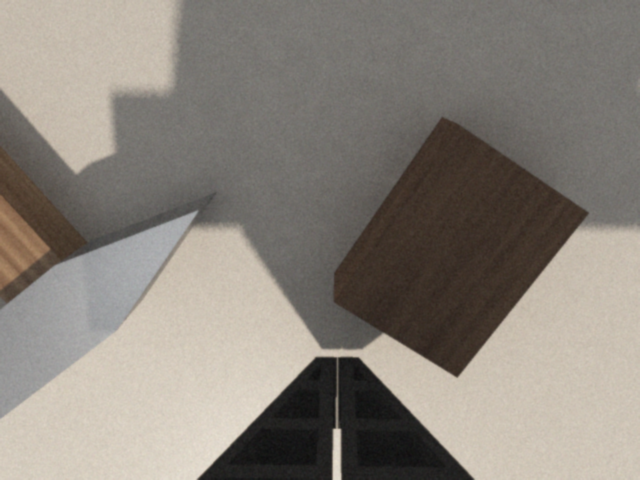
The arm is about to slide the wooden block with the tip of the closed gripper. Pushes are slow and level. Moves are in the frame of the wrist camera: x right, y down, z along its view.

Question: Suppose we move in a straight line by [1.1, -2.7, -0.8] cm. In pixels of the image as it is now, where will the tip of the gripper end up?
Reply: [381, 271]

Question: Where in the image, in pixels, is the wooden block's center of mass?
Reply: [449, 245]

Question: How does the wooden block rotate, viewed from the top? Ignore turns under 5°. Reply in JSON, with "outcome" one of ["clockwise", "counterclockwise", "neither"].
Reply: {"outcome": "clockwise"}
